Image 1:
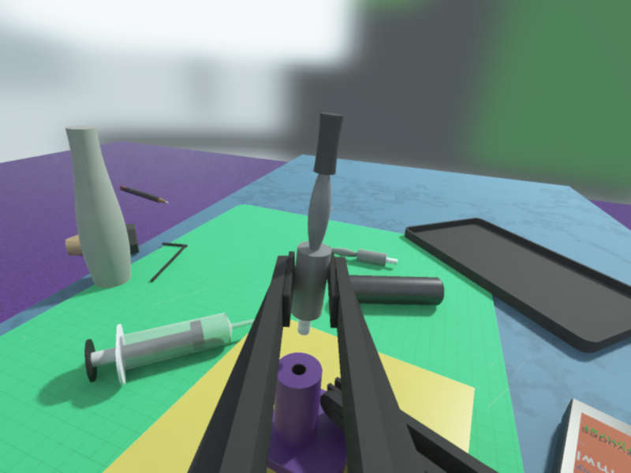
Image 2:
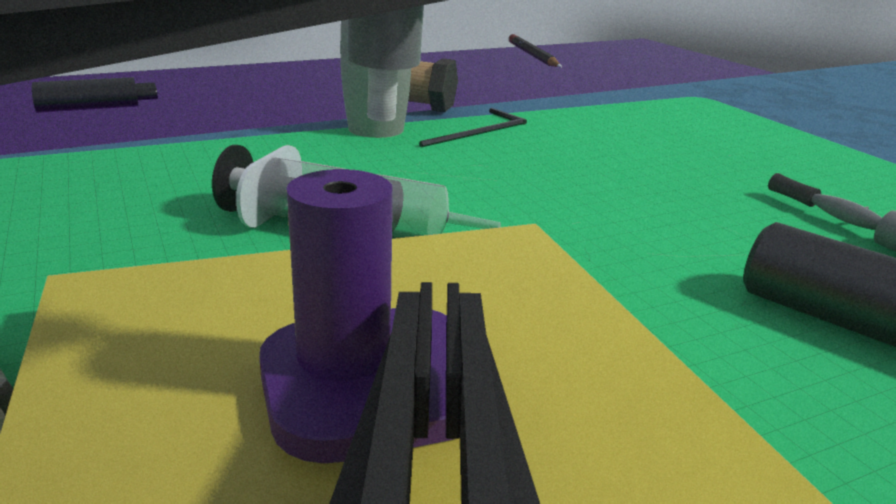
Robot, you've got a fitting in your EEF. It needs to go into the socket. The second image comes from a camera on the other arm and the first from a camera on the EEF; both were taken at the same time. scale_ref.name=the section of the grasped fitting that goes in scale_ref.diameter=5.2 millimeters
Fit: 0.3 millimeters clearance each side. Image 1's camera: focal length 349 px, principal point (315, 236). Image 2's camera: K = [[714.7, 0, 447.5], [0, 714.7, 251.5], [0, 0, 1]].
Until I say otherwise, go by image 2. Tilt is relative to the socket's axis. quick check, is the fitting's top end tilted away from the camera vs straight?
no

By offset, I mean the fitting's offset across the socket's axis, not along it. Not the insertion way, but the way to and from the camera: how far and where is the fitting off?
4.8 mm too far from the camera

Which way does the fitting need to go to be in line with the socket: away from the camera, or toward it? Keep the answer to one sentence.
It needs to go toward the camera.

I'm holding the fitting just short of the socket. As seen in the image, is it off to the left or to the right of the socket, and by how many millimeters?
To the right, 7.6 mm

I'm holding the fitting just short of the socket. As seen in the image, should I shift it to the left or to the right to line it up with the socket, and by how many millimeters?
To the left, 7.6 mm

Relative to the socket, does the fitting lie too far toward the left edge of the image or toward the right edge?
It lies too far toward the right edge.

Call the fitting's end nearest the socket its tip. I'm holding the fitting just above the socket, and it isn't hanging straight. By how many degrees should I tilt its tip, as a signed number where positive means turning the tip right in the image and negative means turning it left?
2.1°

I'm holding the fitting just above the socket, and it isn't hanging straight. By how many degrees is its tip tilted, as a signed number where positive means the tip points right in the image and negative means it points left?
-2.1°
